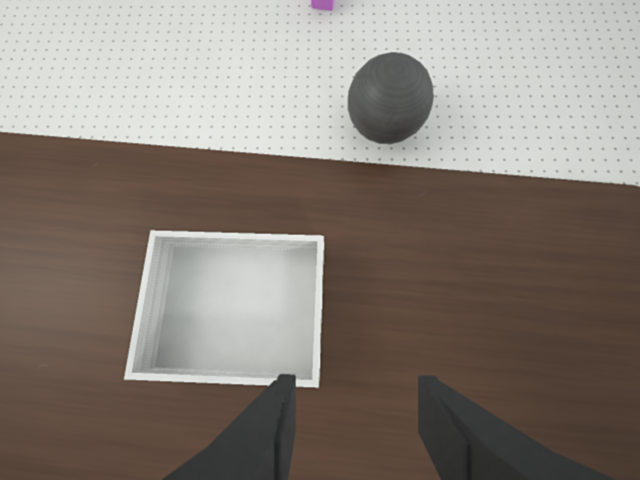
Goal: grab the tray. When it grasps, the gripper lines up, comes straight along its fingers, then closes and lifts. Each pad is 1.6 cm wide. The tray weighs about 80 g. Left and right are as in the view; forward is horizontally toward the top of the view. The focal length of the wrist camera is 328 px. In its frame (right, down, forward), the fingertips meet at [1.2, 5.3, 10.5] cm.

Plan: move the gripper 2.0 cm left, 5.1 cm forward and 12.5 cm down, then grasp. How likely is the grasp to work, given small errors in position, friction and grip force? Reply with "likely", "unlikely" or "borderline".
likely

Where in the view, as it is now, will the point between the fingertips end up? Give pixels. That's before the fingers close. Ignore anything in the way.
[311, 288]

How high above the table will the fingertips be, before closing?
1.5 cm
